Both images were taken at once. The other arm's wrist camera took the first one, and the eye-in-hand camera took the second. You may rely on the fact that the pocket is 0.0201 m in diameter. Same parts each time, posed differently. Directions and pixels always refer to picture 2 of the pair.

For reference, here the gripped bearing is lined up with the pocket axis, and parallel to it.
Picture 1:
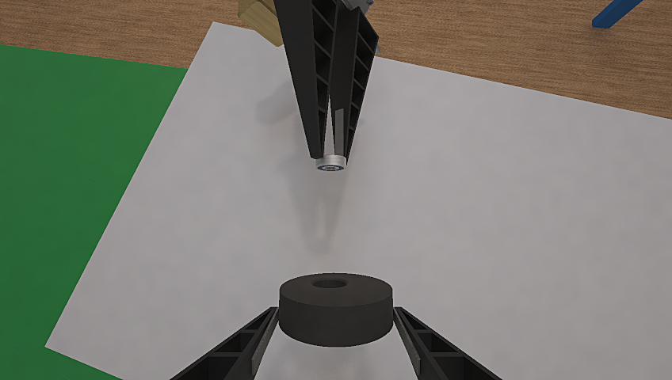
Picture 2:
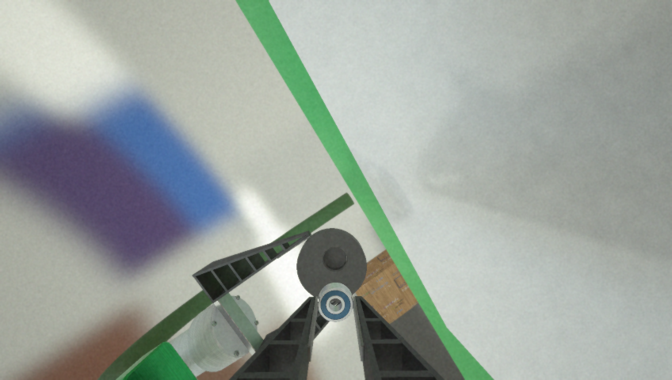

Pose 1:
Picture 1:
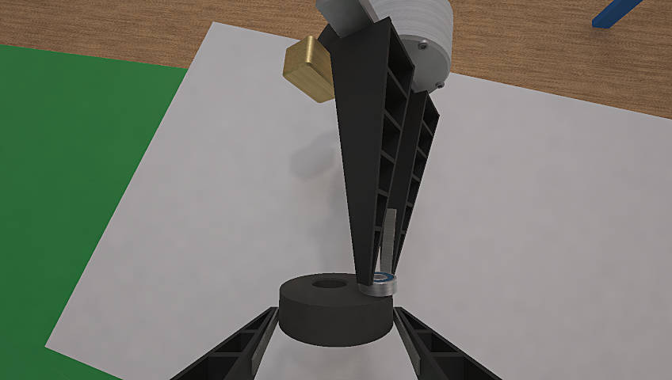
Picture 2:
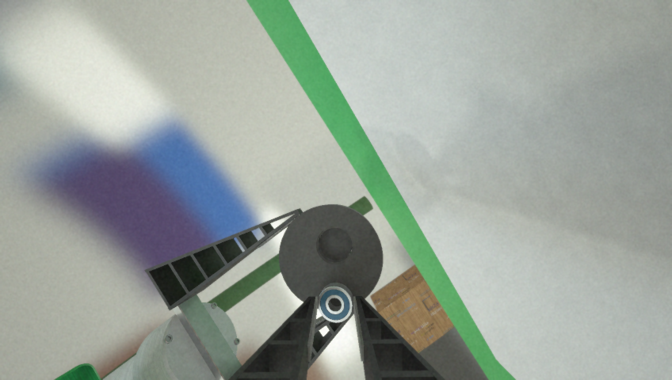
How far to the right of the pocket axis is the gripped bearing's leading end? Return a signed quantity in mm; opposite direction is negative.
9.3

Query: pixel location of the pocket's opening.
[334, 245]

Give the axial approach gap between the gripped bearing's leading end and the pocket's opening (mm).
1.5

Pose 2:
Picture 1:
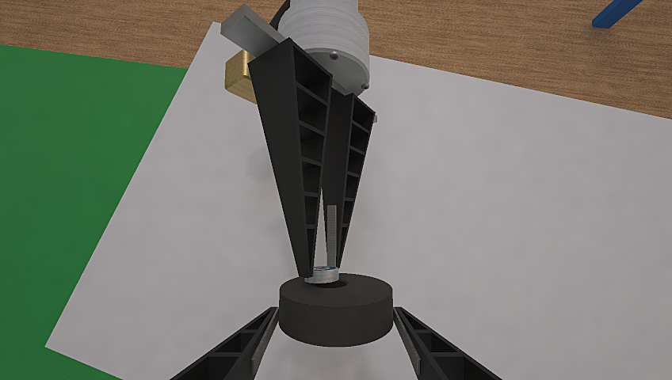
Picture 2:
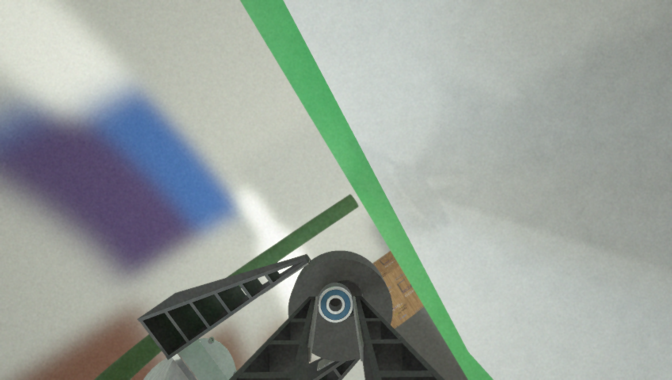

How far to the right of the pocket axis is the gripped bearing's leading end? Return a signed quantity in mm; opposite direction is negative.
-6.0

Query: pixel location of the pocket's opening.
[345, 298]

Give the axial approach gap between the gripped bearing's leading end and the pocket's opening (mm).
2.7

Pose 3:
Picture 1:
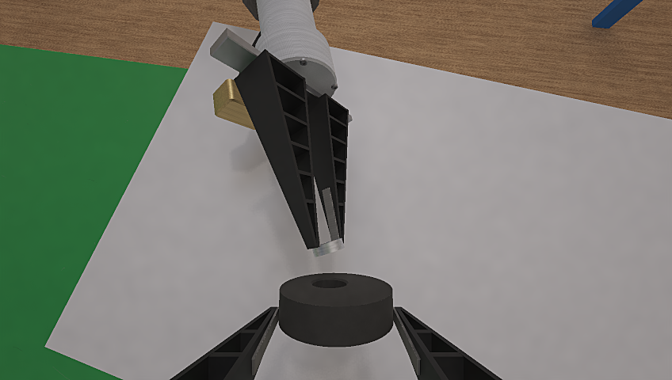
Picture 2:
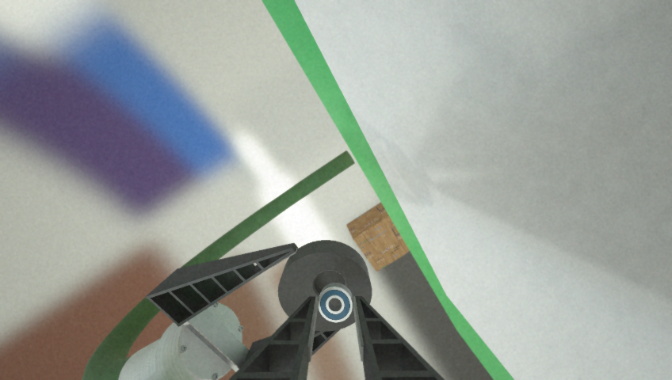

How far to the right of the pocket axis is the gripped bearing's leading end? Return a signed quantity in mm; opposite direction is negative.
4.0

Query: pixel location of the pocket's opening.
[329, 285]

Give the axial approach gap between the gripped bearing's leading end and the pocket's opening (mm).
16.4

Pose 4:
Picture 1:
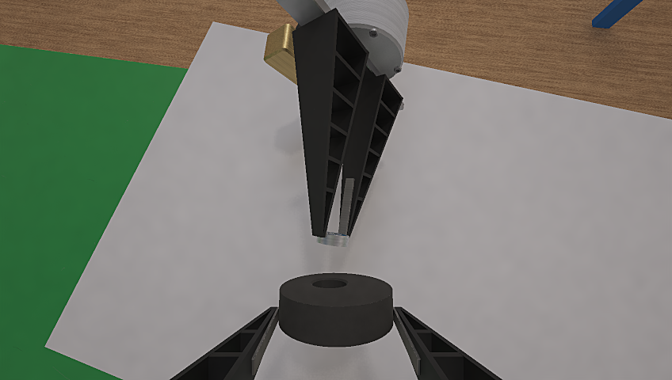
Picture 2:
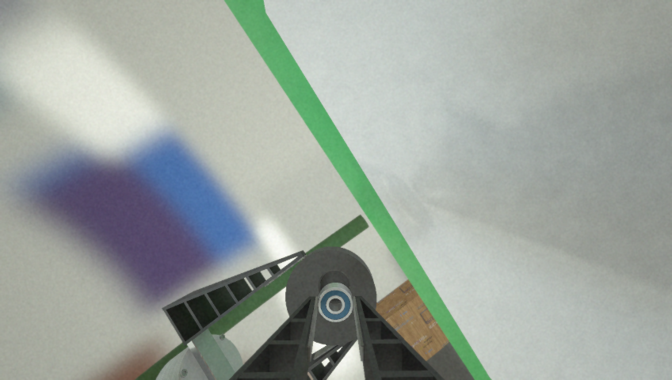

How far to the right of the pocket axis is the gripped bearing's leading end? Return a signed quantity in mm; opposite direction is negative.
2.1

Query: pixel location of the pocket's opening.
[334, 286]

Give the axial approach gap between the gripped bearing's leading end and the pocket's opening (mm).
22.0

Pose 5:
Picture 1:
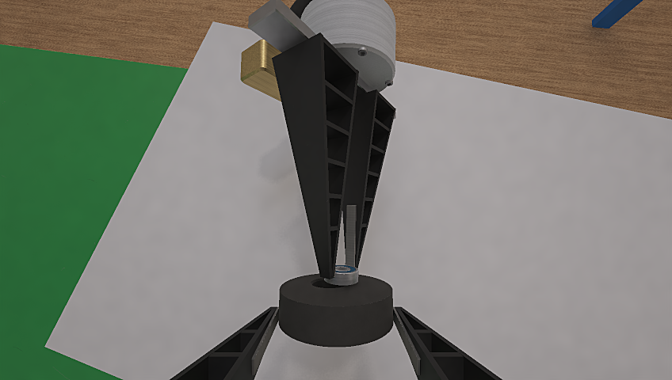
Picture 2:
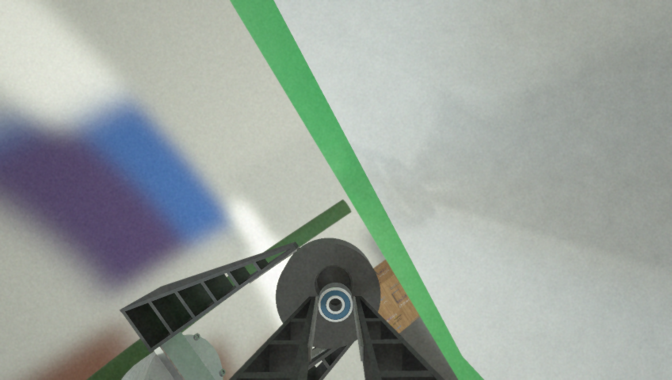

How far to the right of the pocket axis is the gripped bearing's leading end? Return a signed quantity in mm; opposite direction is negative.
0.5

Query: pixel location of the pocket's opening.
[333, 284]

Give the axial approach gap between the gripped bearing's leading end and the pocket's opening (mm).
2.6
